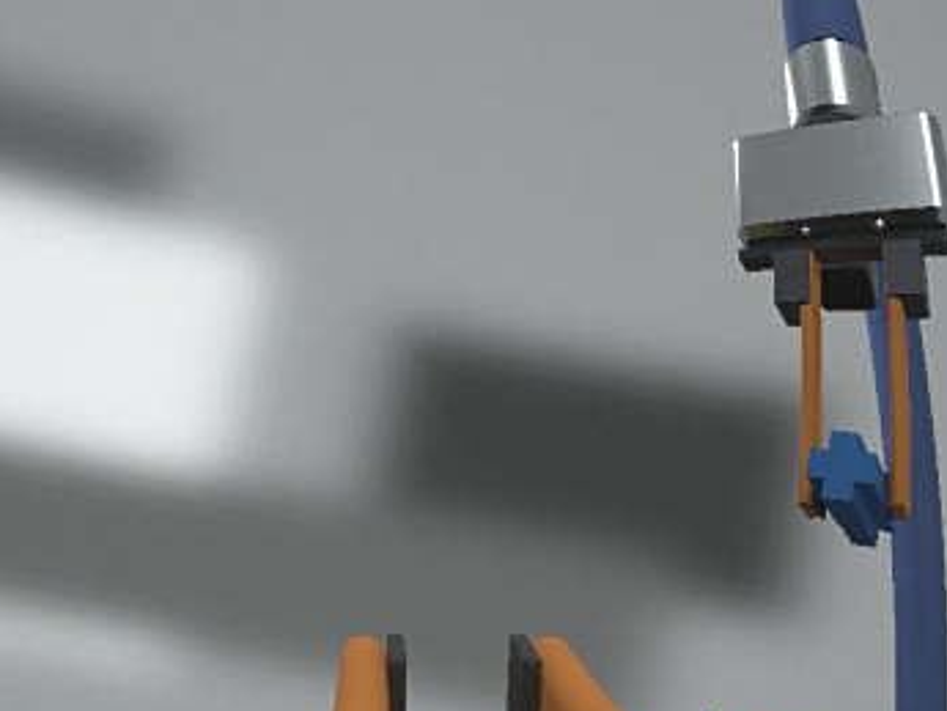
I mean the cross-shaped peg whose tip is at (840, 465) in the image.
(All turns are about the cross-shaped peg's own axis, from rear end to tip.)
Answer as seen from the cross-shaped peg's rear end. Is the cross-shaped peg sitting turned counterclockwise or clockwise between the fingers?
Counterclockwise
